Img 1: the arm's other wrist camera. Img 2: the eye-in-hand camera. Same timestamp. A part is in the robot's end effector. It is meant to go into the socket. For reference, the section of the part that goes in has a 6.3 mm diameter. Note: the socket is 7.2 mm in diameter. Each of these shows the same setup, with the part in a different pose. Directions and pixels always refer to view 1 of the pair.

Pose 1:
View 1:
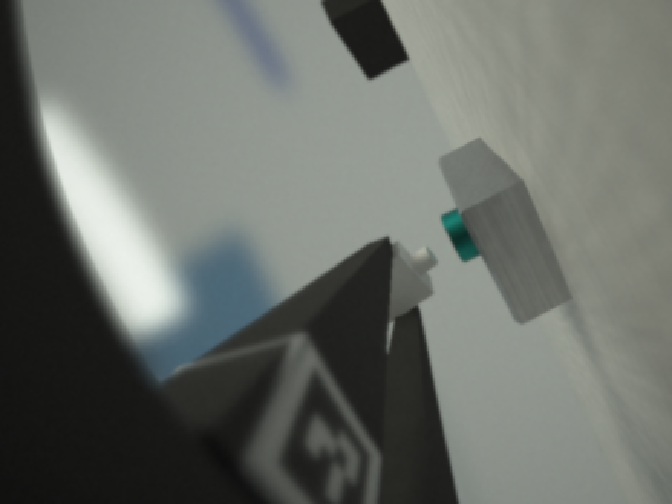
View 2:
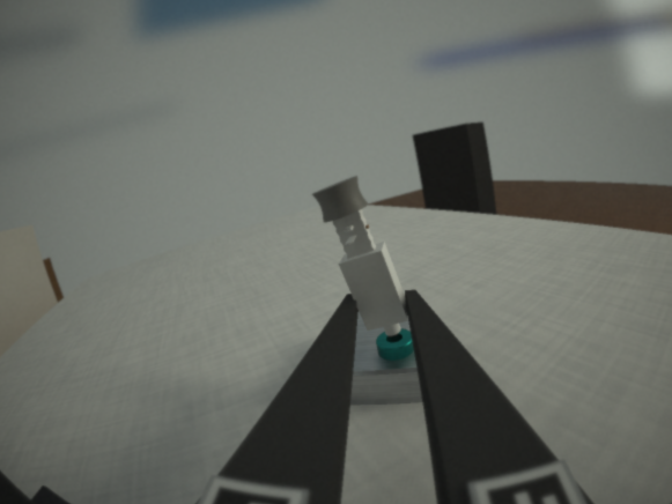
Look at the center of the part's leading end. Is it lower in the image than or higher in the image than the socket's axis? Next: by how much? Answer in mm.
lower, 1.4 mm

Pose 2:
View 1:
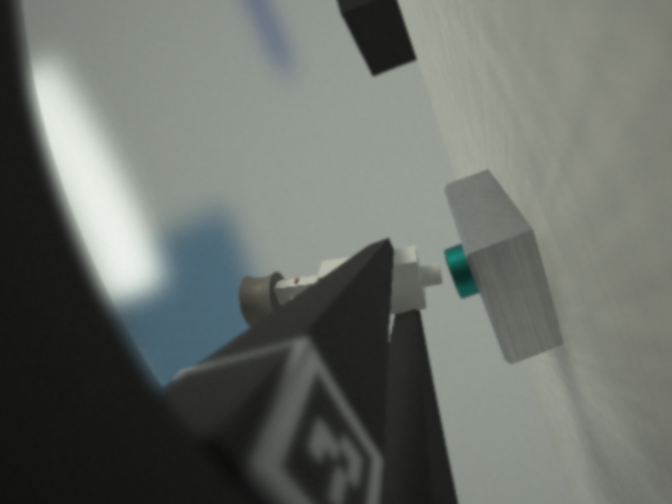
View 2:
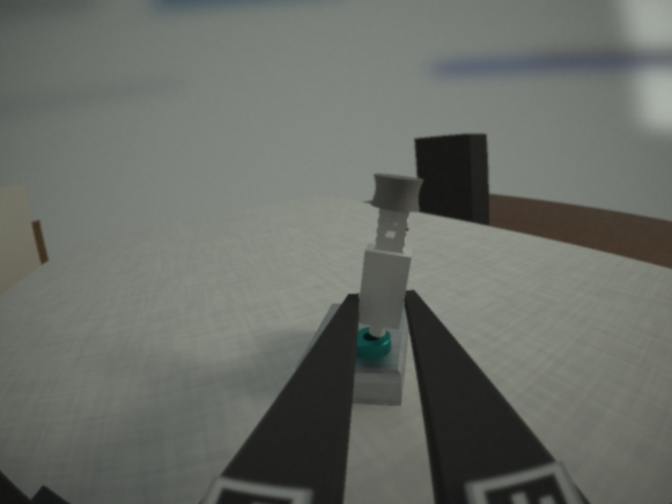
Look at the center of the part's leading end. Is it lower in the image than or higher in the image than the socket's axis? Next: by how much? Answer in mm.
higher, 1.5 mm

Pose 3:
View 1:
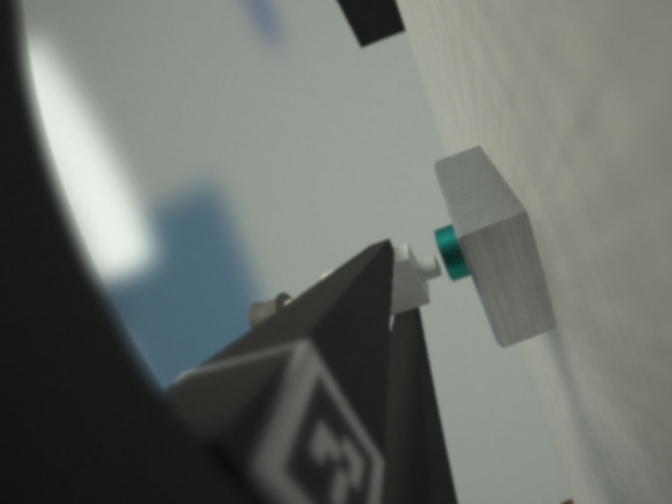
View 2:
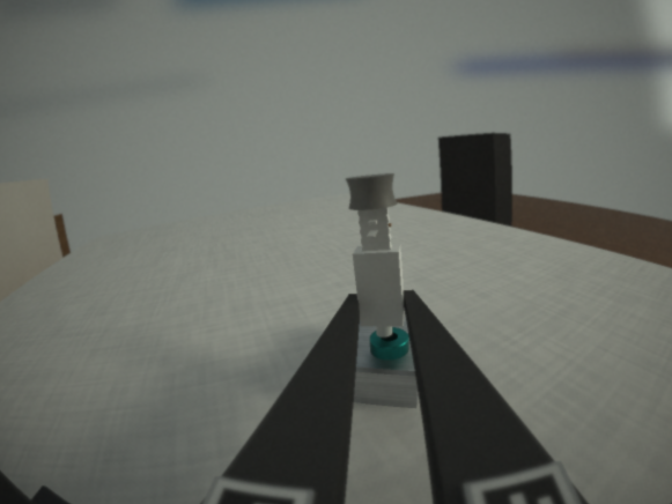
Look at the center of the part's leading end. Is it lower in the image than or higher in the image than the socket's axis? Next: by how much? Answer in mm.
lower, 2.0 mm

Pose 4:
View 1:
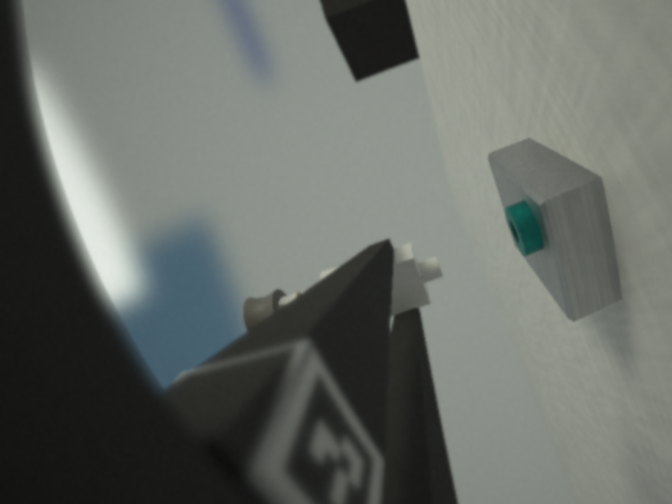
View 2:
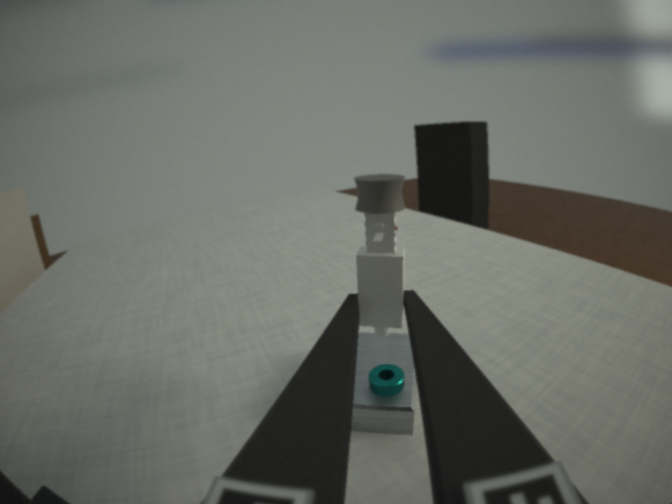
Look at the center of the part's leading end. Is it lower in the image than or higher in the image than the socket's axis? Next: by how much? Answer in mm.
lower, 1.4 mm
